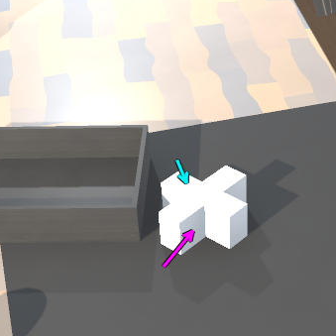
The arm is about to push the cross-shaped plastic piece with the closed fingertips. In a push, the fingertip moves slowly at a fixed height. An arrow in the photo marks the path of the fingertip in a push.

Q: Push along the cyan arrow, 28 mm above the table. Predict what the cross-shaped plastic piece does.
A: It slides, and turns counterclockwise by about 10° (seen from above).
